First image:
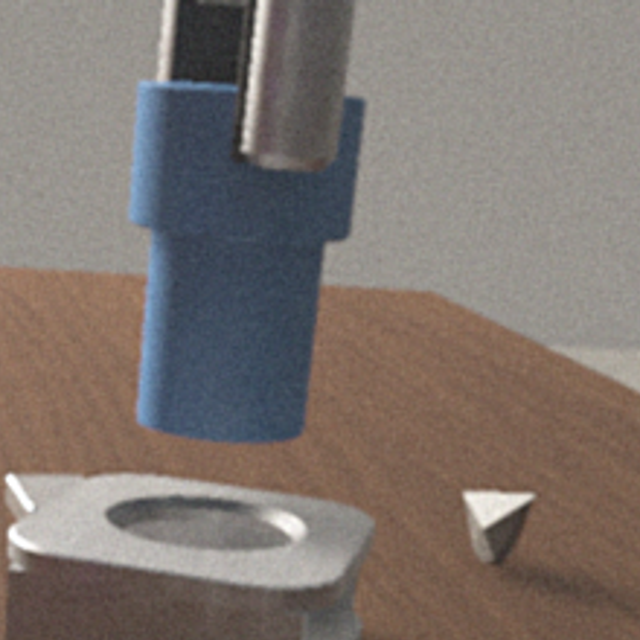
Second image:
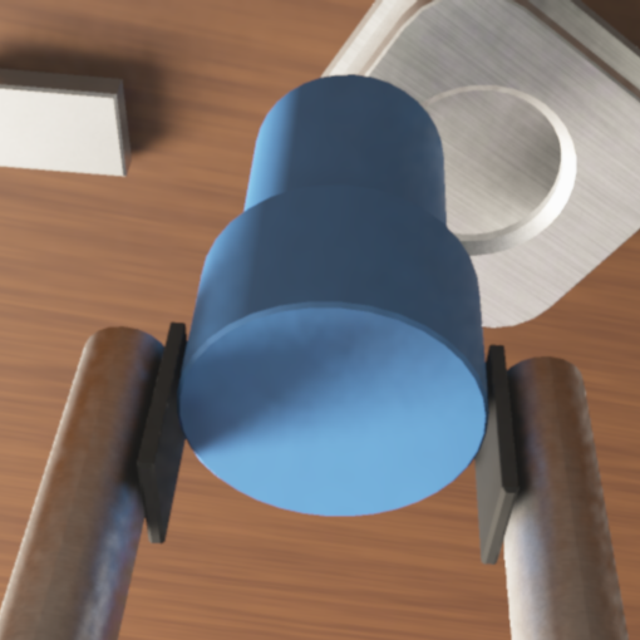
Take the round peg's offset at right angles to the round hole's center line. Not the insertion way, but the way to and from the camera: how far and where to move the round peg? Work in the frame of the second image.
11.5 mm farther from the camera

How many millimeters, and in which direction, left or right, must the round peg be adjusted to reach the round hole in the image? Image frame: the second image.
22.0 mm, right

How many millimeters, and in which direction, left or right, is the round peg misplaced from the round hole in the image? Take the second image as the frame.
22.0 mm, left

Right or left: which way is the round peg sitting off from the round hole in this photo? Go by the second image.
left
